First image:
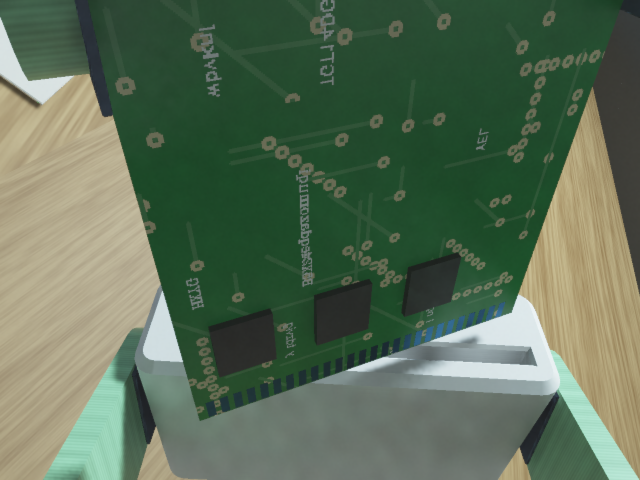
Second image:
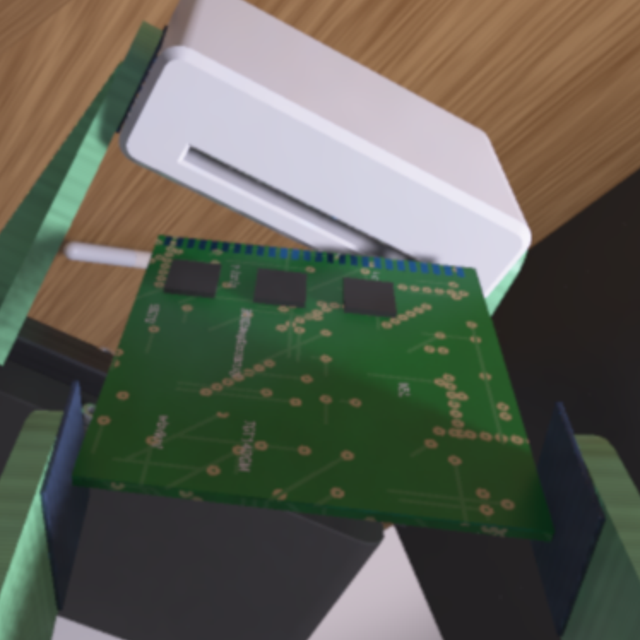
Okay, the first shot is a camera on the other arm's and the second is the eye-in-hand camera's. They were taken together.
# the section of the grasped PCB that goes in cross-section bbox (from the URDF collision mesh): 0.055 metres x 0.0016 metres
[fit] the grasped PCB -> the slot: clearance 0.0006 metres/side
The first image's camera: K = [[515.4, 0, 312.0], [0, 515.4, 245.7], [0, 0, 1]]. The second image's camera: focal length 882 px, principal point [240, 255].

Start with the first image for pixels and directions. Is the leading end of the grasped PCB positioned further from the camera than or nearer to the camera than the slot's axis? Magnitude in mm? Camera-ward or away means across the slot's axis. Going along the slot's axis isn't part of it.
nearer, 4.6 mm

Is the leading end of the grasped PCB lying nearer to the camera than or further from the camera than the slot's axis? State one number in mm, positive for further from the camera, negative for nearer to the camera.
-4.6

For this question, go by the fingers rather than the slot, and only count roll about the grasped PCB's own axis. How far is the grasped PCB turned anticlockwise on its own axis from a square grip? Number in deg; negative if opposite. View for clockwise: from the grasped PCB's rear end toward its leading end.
-3

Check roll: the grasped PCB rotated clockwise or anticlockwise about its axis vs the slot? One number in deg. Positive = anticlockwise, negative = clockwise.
+24

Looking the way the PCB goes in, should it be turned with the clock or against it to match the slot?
With it

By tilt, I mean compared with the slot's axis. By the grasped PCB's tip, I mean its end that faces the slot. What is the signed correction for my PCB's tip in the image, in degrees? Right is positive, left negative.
-3°

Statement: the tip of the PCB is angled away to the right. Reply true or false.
true

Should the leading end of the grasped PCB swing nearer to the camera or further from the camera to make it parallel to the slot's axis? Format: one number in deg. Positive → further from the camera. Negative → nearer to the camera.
+1
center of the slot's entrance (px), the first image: [366, 347]
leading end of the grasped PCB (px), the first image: [367, 358]
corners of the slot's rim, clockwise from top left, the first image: [204, 331], [528, 349], [533, 363], [201, 345]
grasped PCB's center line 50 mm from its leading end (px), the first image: [398, 43]
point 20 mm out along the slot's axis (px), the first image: [382, 264]
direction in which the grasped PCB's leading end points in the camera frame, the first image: [0.01, 0.76, 0.65]
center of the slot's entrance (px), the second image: [330, 226]
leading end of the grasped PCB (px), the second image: [315, 254]
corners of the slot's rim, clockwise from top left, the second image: [189, 147], [469, 287], [460, 299], [181, 161]
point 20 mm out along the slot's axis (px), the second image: [334, 290]
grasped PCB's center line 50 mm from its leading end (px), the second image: [310, 446]
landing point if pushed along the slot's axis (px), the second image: [315, 245]
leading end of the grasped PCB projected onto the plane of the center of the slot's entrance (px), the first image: [365, 370]

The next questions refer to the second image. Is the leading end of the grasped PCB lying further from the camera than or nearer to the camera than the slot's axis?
further

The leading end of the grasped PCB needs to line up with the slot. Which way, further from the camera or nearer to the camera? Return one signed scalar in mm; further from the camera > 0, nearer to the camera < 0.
-3.6
